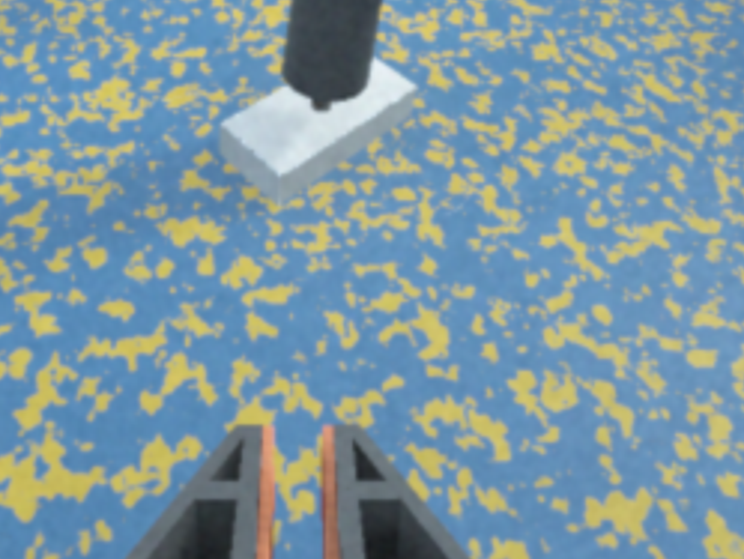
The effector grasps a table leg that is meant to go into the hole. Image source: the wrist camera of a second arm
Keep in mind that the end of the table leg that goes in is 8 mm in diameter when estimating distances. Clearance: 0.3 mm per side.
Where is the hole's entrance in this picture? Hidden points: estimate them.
(321, 104)
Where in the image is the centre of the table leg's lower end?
(320, 102)
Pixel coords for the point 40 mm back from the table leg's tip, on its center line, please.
(334, 13)
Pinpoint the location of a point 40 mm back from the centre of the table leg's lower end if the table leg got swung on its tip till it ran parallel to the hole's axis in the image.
(333, 13)
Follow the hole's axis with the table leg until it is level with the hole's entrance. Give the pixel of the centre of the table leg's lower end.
(318, 114)
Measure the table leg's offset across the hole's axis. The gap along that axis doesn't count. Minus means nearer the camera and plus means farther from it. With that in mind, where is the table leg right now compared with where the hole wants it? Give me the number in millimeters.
-6 mm
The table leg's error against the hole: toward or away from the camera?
Toward
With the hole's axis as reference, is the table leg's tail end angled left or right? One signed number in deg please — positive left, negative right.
-0.3
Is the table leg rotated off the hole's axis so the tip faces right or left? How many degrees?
Left, 0.3°
